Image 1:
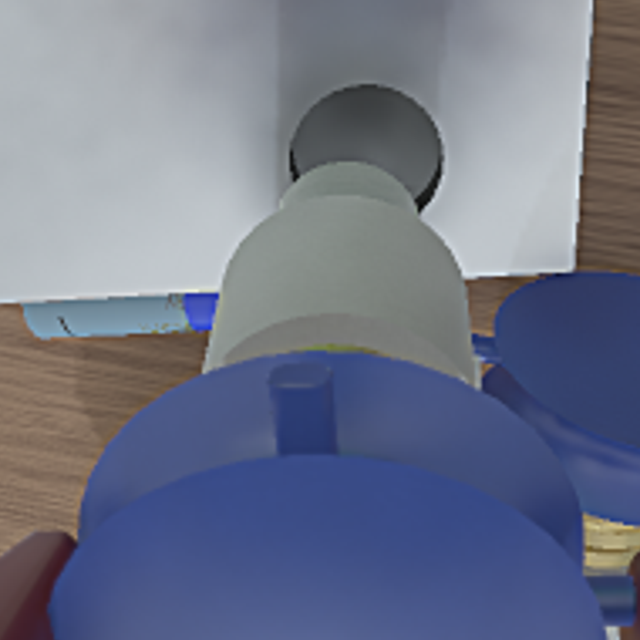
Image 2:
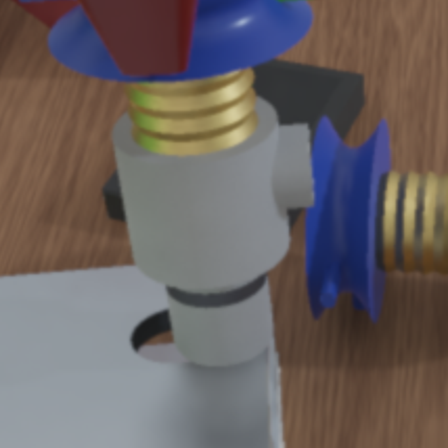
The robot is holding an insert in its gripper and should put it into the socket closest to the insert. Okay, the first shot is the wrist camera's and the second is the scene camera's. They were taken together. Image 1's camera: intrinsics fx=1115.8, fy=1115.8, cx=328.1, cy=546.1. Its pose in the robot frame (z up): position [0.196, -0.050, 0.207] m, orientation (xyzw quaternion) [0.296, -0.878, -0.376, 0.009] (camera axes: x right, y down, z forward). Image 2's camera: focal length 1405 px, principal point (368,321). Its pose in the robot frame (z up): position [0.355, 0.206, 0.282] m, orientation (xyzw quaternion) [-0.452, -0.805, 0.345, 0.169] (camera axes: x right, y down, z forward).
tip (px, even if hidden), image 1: (347,229)
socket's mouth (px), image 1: (366,163)
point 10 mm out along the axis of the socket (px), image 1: (365,190)
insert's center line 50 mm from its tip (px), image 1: (338,404)
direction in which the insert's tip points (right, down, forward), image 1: [0.04, -0.67, 0.74]
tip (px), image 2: (224,338)
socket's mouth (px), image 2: (179,333)
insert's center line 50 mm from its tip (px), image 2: (199,156)
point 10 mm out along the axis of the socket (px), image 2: (174,300)
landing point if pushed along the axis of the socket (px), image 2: (224,338)
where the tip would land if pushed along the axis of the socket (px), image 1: (347,229)

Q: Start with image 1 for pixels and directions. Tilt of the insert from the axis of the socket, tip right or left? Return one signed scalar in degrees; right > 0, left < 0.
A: 0

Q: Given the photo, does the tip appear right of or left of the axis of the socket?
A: left

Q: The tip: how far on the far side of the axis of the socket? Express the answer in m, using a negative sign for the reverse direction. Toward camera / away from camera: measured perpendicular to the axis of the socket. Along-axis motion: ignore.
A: 0.011

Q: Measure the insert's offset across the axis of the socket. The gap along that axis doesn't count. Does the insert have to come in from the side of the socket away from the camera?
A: Yes

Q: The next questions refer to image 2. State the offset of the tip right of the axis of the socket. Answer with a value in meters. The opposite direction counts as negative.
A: 0.011

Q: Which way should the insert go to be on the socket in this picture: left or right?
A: left

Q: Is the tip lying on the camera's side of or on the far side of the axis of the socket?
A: camera's side

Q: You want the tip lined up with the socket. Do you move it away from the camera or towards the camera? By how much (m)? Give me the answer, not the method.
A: away, 0.005 m
